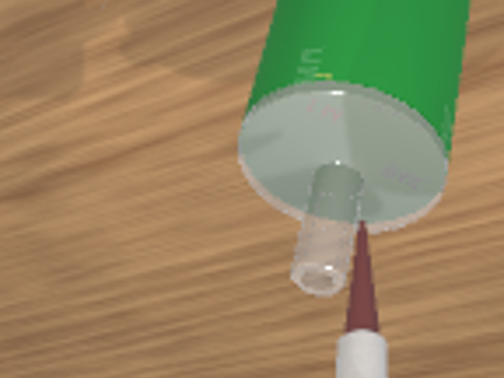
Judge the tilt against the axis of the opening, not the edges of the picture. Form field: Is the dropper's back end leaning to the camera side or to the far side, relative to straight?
The back end leans 4° to the camera side.
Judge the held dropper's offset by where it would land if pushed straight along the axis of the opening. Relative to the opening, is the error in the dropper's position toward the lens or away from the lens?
Toward the lens
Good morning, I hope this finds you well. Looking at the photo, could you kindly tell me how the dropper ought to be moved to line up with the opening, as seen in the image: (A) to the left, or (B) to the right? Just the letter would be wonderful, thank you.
A
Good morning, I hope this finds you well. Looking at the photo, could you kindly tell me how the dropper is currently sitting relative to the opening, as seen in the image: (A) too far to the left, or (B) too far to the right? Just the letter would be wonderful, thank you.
B
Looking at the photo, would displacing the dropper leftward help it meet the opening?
Yes
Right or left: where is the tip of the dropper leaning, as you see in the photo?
left
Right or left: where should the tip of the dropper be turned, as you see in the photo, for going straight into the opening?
right
